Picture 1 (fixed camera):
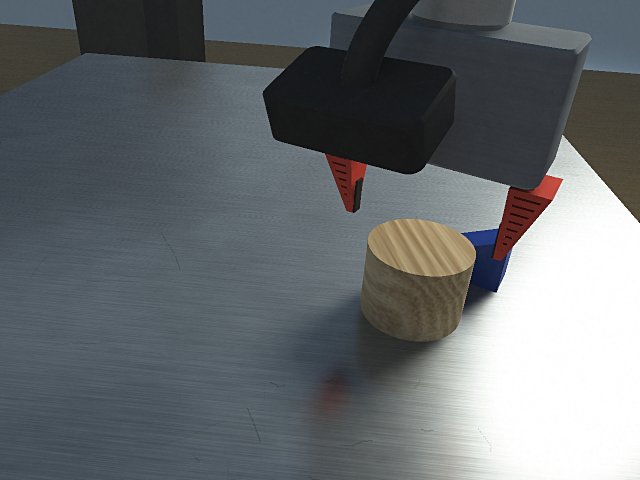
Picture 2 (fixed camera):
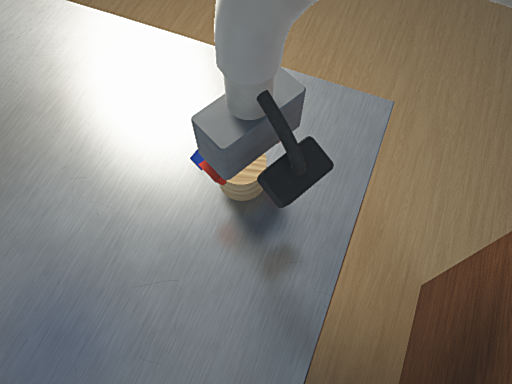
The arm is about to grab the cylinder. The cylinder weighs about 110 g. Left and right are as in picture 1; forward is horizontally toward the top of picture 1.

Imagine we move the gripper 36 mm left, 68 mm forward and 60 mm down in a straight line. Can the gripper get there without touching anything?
No
